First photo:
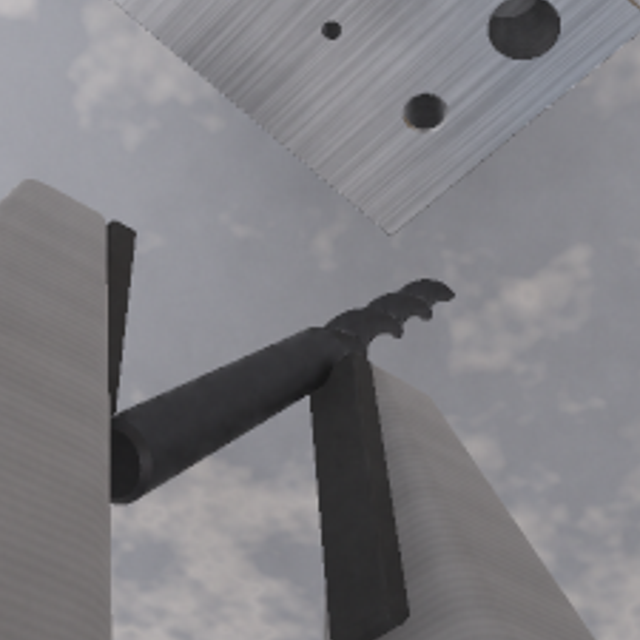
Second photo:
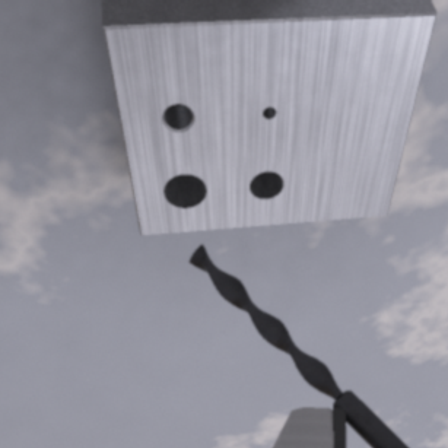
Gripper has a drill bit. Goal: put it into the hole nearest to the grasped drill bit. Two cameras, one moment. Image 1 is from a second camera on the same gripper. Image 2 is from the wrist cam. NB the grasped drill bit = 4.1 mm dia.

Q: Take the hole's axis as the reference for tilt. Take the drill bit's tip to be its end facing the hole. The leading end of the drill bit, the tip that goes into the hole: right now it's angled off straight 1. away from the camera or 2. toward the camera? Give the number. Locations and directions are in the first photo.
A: 1
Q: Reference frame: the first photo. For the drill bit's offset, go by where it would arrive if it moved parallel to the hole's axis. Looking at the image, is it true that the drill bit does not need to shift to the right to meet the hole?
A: No
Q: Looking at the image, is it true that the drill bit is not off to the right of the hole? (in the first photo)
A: Yes
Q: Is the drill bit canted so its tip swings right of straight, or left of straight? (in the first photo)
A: Right
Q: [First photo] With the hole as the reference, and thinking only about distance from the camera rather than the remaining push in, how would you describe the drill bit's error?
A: Further from the camera than the target
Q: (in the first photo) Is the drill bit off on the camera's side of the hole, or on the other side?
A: the other side
